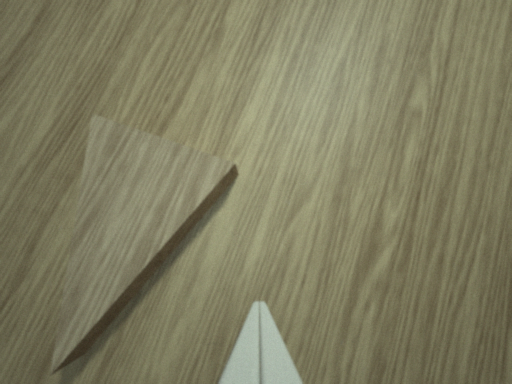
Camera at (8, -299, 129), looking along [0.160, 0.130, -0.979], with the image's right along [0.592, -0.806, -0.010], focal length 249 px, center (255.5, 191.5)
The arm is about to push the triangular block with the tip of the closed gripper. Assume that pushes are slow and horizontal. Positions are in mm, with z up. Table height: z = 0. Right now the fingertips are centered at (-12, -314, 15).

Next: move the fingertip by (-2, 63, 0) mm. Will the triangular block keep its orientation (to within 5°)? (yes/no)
yes

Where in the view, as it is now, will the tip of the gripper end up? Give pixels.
(145, 221)

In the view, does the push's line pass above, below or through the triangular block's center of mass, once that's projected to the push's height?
Through it

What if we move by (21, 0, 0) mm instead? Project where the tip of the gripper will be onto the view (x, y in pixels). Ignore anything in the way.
(287, 262)

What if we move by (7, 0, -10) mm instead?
(267, 286)
